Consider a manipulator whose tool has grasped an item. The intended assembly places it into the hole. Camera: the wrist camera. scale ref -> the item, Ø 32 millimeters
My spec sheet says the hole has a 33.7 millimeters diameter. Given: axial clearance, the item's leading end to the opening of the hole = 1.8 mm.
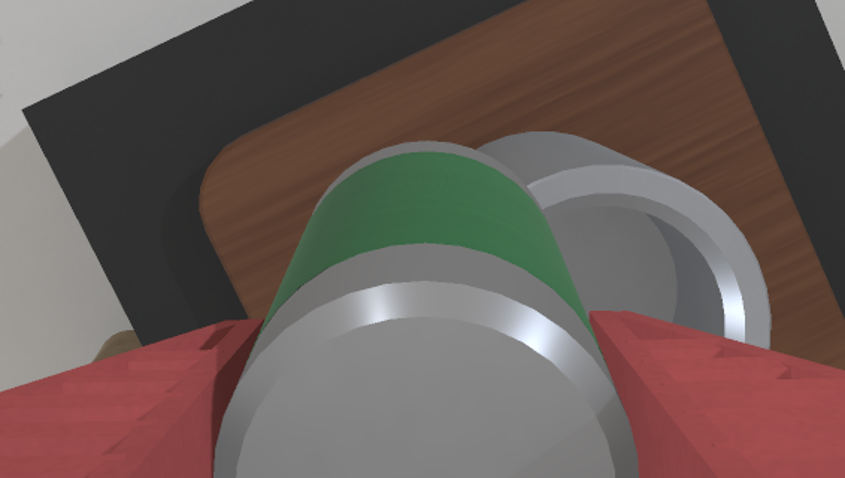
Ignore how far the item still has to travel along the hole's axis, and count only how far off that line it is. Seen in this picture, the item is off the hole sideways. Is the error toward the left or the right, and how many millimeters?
Toward the left, 24 mm

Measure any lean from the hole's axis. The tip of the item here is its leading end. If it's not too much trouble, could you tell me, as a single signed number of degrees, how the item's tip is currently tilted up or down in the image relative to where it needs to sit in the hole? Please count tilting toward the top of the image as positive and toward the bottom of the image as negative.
+4.0°

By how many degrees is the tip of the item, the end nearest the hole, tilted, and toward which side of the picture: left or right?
5.7° to the right

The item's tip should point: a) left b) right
a

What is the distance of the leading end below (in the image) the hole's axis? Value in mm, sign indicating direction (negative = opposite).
-11

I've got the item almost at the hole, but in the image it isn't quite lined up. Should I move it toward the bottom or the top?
bottom
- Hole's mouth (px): [605, 334]
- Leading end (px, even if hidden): [428, 261]
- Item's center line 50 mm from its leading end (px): [425, 431]
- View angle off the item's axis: 16.3°
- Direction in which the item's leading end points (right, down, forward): [0.03, -0.16, 0.99]
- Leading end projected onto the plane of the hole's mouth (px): [426, 258]
